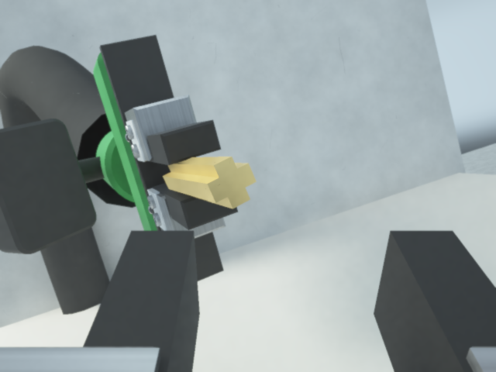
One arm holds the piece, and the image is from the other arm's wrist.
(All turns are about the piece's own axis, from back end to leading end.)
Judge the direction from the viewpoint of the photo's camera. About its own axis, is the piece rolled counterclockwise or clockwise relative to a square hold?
counterclockwise
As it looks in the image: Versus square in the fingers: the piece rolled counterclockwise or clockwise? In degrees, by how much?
8° counterclockwise
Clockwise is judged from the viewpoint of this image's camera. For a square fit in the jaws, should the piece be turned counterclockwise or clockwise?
clockwise
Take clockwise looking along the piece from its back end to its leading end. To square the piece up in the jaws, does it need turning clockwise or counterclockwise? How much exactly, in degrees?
8° counterclockwise
